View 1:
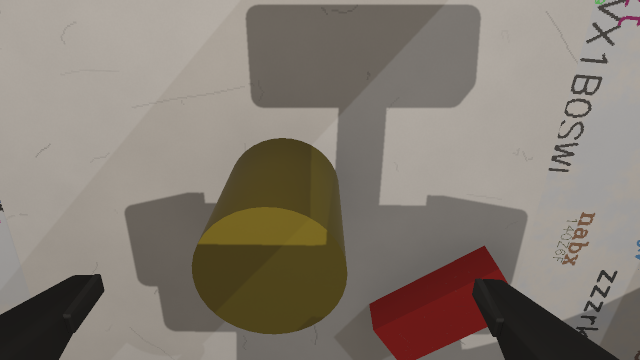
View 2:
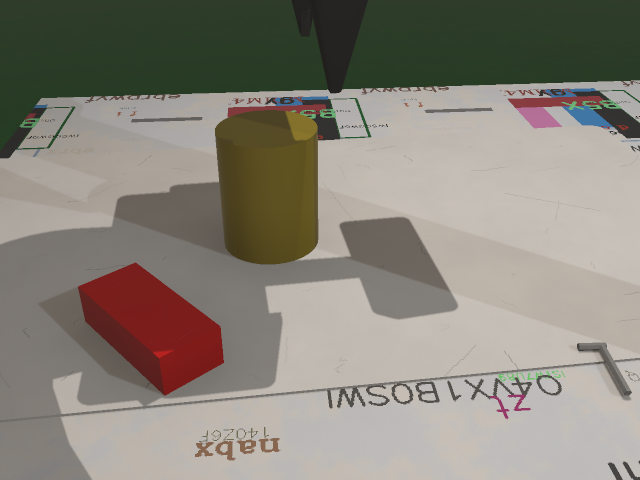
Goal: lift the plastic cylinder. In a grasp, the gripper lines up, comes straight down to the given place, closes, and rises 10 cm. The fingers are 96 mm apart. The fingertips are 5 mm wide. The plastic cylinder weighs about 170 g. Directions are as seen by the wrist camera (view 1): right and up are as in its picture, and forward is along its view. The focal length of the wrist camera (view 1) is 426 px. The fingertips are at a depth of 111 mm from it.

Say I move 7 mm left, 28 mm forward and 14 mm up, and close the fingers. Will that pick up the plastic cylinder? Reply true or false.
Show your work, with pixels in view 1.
Open fingertips: (124, 218) and (419, 221)
Their height above the table: 82 mm
Way in: clear.
Between the pads: nothing. They close 9 mm short of it.
Answer: false
